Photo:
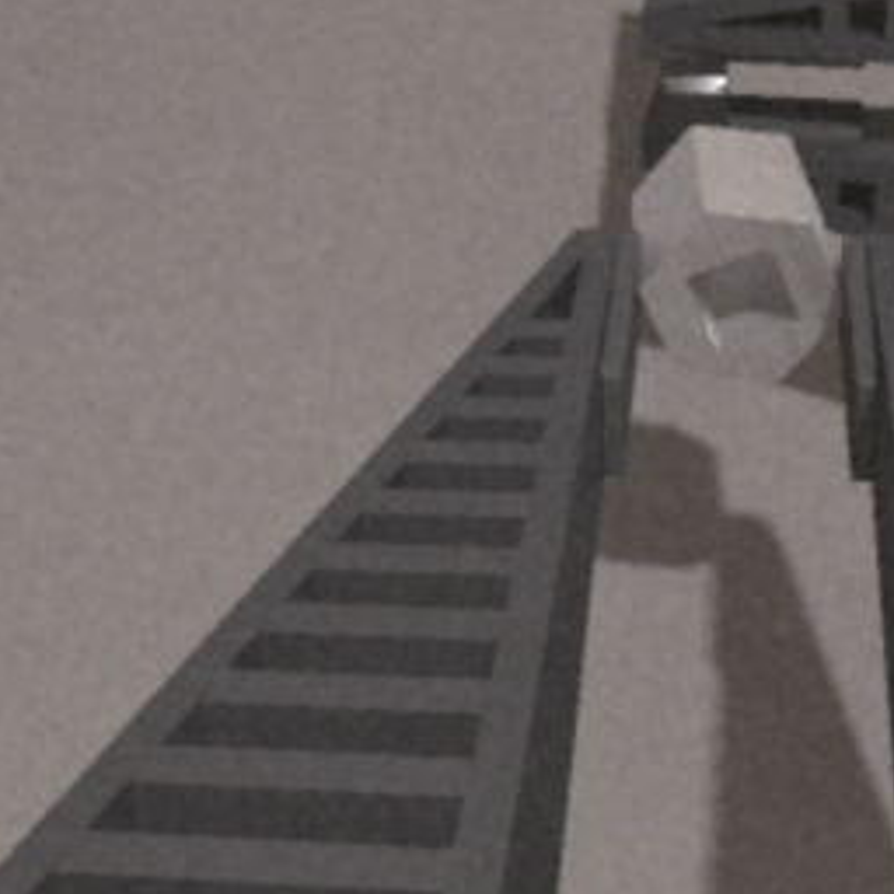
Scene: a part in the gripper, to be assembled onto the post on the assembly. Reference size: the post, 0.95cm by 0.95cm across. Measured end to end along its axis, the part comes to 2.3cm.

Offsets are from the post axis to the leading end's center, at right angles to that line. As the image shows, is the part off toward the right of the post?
Yes
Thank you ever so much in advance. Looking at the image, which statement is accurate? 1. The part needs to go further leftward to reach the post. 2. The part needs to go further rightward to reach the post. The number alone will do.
1
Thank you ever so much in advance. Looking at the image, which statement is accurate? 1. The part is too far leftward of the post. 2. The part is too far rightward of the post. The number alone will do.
2
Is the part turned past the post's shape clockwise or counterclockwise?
counterclockwise
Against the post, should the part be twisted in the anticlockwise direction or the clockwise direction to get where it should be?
clockwise
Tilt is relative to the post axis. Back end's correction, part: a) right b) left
b
